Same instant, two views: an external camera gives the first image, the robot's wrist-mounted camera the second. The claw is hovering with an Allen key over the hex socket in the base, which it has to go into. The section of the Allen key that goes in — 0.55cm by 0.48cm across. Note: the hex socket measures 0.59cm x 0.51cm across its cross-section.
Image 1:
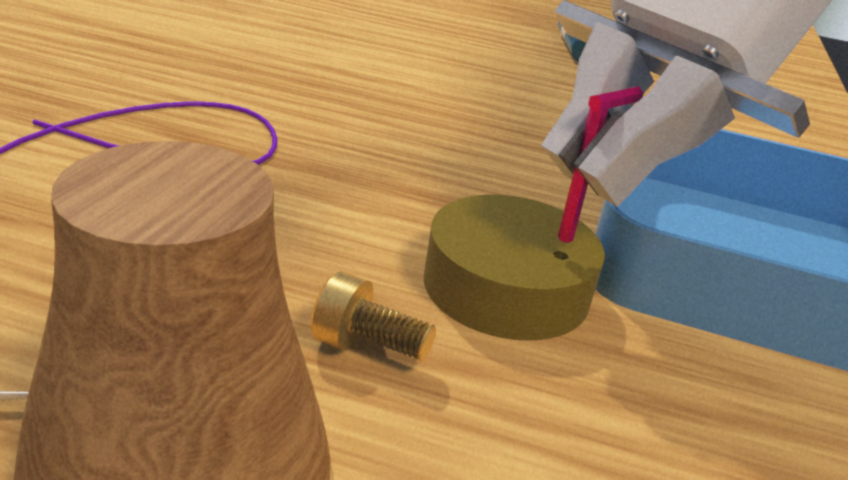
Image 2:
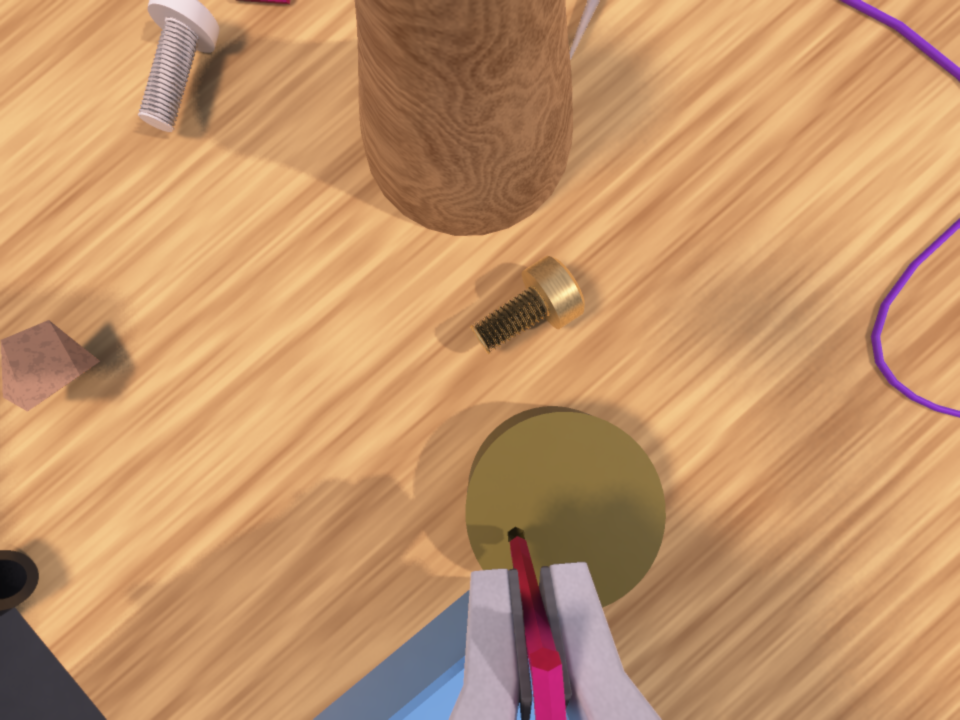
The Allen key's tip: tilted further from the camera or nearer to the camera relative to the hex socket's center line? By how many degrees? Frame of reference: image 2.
0°
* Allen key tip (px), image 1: (565, 239)
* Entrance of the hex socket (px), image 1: (560, 255)
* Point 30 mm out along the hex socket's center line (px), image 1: (581, 177)
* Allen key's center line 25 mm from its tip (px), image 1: (582, 173)
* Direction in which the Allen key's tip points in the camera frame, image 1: [-0.13, 0.84, 0.52]
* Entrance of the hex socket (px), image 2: (516, 536)
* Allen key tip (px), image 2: (518, 545)
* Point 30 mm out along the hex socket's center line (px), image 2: (527, 590)
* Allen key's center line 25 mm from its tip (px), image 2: (528, 593)
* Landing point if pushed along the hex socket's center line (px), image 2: (516, 536)
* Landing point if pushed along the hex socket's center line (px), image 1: (560, 255)
